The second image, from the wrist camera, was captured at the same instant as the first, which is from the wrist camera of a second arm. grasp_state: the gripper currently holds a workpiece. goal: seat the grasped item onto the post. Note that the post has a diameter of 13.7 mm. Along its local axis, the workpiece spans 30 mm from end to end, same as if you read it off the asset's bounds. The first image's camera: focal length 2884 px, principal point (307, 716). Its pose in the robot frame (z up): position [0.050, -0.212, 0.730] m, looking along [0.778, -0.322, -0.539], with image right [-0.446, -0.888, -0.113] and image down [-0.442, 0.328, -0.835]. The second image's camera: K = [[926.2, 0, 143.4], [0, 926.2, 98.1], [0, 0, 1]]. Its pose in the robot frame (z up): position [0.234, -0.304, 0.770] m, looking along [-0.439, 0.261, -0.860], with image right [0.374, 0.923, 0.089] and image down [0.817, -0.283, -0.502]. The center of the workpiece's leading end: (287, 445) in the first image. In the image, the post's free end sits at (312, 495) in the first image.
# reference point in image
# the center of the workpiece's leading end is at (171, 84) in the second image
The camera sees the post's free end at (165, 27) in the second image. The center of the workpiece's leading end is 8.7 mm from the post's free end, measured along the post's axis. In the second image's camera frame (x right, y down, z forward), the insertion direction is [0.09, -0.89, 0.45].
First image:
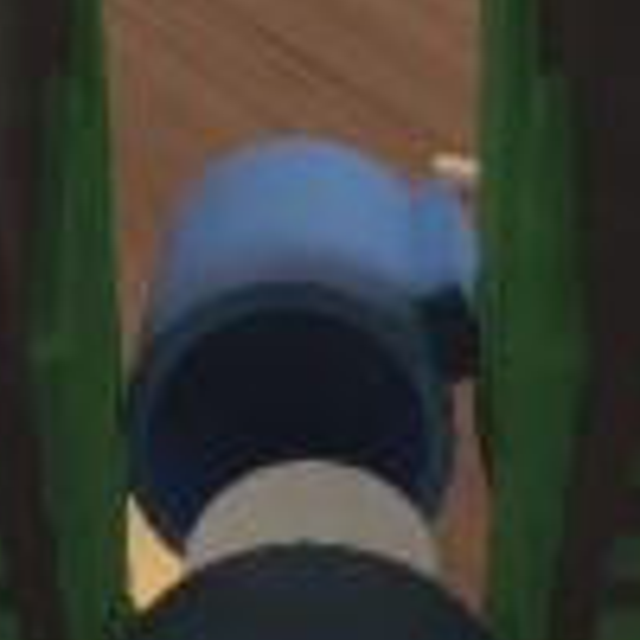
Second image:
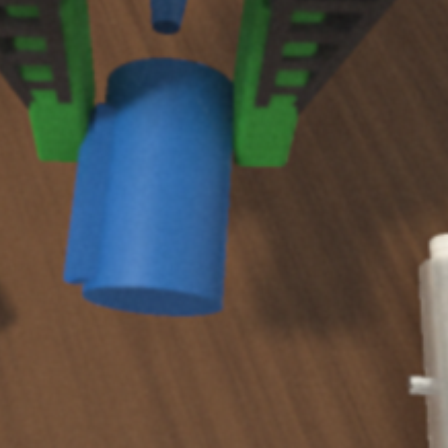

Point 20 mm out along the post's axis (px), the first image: (316, 350)
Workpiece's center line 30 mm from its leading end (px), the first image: (298, 282)
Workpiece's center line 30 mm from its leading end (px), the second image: (152, 298)
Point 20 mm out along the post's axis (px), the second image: (154, 155)
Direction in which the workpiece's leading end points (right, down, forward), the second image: [0.09, -0.92, 0.39]
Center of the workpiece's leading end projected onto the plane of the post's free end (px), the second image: (175, 31)
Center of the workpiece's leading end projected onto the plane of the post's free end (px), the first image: (284, 513)
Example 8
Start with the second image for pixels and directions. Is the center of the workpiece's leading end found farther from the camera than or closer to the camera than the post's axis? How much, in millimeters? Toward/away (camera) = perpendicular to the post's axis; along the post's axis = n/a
Farther, 0.9 mm
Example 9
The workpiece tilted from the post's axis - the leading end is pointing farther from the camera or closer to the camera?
Closer
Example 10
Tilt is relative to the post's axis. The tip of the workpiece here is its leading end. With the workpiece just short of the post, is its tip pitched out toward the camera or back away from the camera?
Out toward the camera
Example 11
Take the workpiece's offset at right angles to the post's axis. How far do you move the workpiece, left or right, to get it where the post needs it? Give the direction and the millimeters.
1.5 mm left
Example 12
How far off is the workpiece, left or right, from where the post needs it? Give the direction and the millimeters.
1.5 mm right
